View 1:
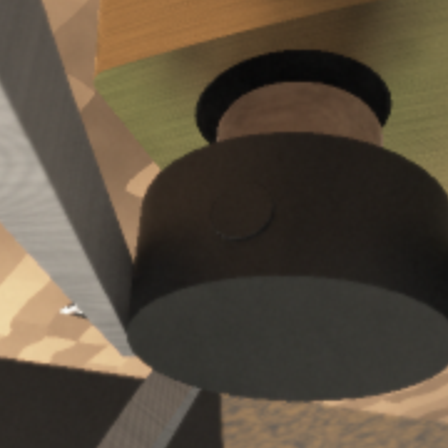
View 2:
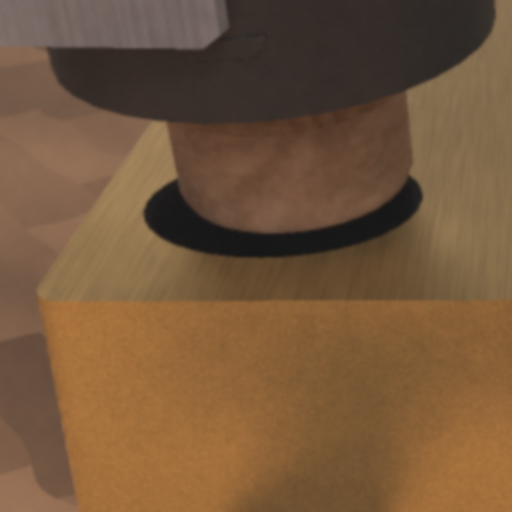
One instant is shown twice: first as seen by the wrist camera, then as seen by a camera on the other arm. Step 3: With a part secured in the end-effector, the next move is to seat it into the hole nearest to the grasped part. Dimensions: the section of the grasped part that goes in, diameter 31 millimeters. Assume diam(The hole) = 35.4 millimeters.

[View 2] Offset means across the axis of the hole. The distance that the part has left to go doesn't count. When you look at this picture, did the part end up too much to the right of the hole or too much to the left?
right
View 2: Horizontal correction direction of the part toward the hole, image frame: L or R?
L
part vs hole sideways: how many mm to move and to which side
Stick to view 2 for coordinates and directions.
2 mm, left
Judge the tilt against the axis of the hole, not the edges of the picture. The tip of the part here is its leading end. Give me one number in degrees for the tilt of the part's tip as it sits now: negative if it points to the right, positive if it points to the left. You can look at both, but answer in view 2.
-3°
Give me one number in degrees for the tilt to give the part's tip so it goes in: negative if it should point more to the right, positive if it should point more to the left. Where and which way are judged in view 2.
+3°
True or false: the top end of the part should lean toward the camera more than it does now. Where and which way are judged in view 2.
False
